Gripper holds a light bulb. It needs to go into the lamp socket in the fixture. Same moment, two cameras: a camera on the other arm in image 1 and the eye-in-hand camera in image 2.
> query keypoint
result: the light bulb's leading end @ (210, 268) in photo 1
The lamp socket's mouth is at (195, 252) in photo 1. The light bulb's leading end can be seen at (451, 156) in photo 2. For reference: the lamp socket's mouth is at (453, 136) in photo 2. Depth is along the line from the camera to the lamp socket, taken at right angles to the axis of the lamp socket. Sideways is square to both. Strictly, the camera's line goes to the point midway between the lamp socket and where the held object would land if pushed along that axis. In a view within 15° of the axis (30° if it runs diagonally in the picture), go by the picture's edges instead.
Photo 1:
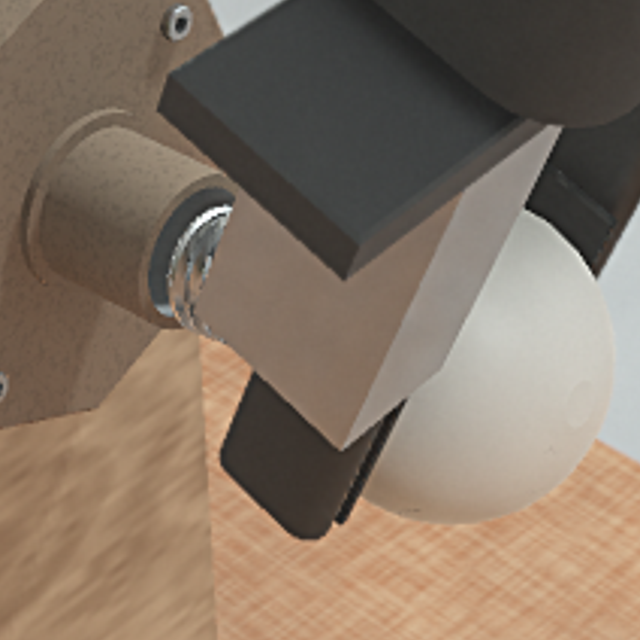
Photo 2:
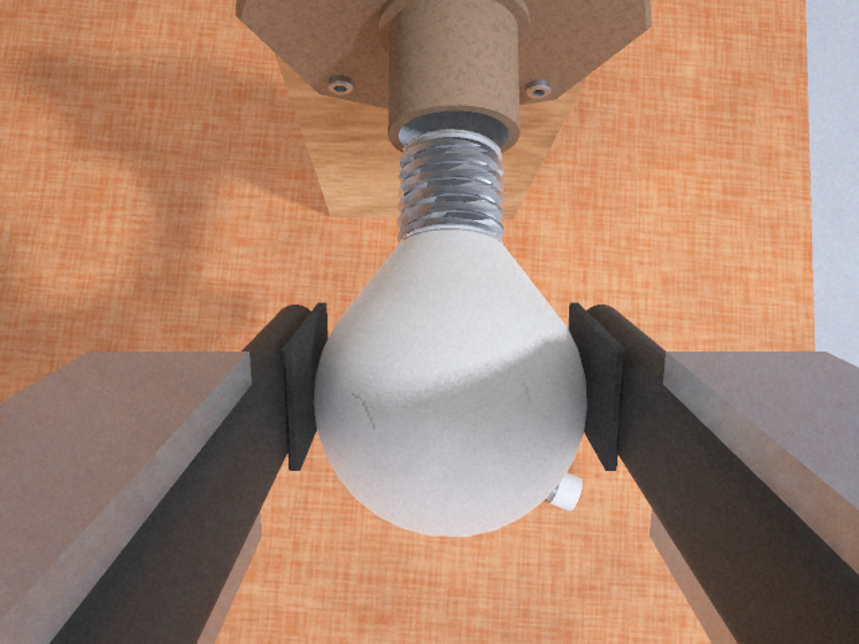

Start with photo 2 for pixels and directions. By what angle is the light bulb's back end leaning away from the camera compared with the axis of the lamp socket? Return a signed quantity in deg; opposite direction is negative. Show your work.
If it were straight, the light bulb would be seen about 67° from end-on
It's seen about 59° from end-on
Its back end leans 67 - 59 = 8° towards the camera, so its leading end points away from the camera
Answer: -8
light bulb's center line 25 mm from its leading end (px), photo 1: (357, 322)
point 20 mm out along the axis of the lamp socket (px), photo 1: (314, 311)
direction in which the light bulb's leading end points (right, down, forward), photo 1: [-0.70, -0.18, 0.68]
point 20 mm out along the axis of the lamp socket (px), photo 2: (454, 257)
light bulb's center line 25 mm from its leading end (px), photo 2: (450, 302)
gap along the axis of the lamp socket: 2.8 mm
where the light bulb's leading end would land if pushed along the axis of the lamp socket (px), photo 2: (451, 139)
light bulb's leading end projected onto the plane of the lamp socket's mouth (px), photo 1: (194, 260)
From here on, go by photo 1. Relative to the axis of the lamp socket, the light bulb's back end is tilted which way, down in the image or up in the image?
up
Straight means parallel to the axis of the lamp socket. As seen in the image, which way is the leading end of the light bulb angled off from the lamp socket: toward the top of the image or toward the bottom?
bottom
